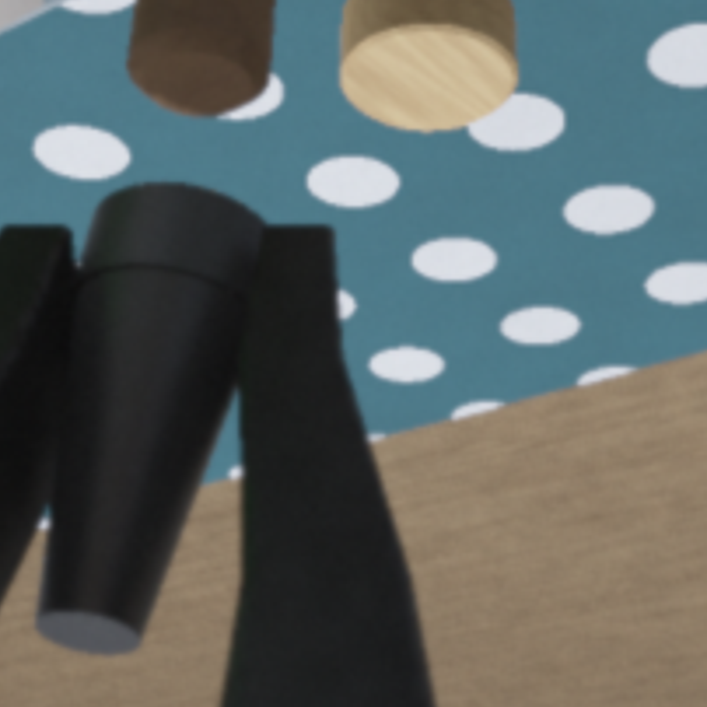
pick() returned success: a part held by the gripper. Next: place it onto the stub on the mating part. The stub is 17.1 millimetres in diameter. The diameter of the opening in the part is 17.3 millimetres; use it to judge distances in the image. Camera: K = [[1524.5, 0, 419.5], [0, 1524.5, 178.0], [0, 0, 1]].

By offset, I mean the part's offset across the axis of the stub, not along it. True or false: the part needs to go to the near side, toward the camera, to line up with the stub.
True
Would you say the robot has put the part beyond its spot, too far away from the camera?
Yes
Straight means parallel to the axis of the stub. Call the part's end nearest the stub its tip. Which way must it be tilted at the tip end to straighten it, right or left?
left
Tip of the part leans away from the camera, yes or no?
Yes
